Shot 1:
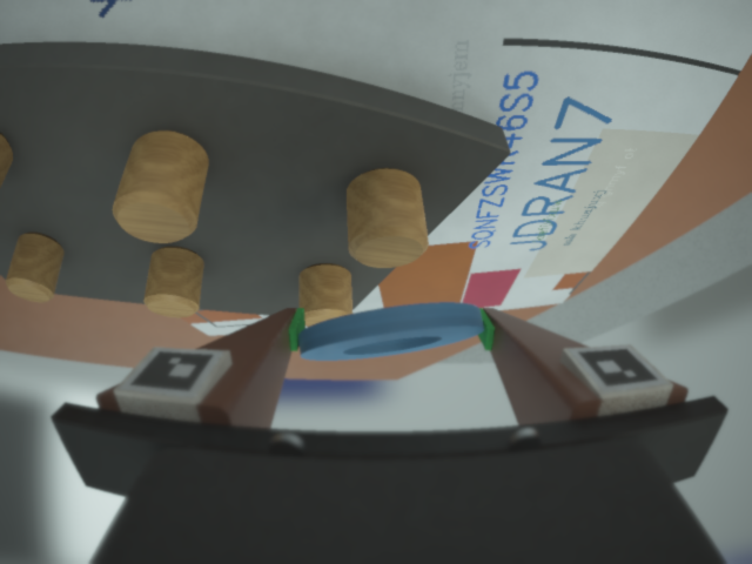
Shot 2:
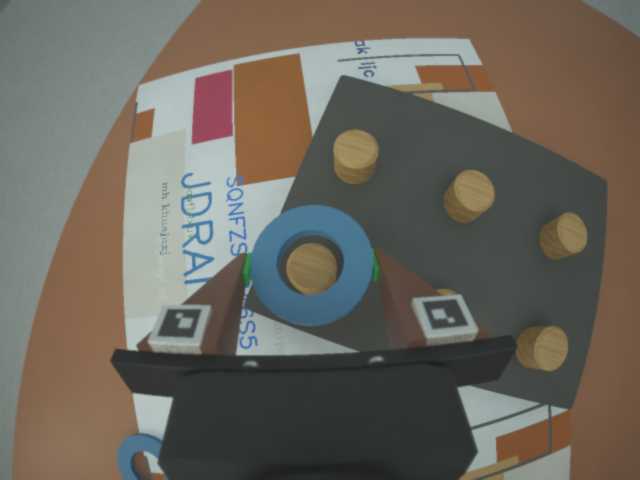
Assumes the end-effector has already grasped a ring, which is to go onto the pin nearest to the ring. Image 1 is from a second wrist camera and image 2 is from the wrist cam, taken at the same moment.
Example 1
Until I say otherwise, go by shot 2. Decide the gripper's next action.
Swing the ring's rear end 4° right and 7° down in the image, pivoting on its leading end. Move the ring 2 mm left and 3 mm up in the image. Then push it straight on.
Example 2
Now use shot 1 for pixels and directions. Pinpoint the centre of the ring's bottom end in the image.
(389, 326)
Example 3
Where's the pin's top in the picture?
(389, 253)
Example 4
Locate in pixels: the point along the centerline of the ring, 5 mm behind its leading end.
(392, 343)
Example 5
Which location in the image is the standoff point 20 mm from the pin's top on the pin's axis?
(394, 314)
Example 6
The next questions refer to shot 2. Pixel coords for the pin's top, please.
(311, 267)
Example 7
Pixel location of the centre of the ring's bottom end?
(311, 265)
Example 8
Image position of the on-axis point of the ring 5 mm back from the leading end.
(310, 262)
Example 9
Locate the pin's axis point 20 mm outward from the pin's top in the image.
(307, 259)
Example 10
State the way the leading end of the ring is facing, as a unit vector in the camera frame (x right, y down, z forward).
[0.12, 0.35, 0.93]
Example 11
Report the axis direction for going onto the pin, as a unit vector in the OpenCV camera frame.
[0.05, 0.23, 0.97]
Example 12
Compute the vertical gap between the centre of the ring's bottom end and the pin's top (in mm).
24 mm
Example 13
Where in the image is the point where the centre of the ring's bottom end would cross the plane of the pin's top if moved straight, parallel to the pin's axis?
(315, 273)
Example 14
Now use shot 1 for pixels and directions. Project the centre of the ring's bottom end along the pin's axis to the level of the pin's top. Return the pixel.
(383, 248)
